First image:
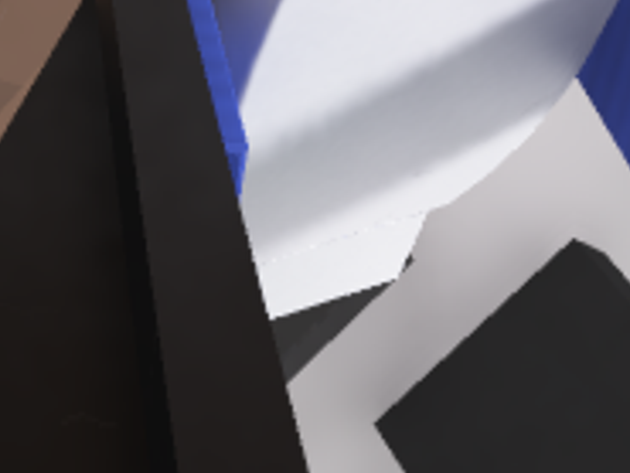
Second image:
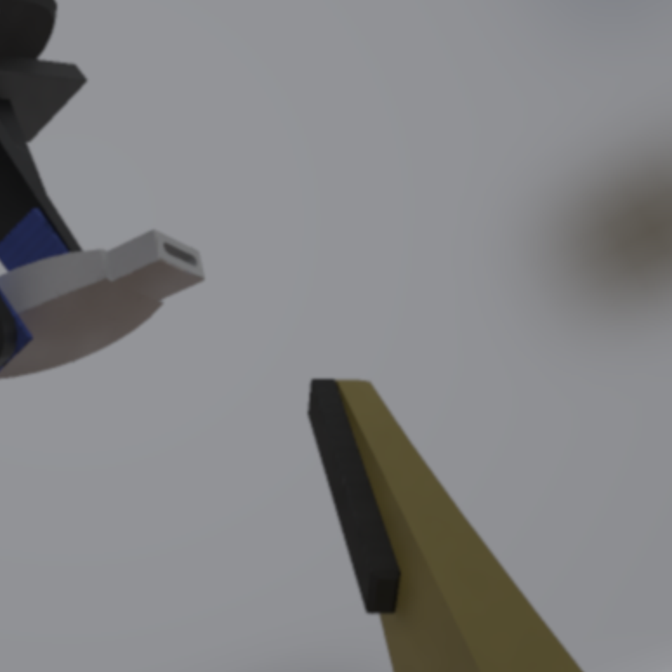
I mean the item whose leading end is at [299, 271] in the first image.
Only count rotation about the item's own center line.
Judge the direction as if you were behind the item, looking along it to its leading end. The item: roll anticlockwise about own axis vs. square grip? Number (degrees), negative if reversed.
19.8

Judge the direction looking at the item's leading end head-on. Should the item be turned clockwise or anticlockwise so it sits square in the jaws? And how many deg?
19.8 degrees anticlockwise
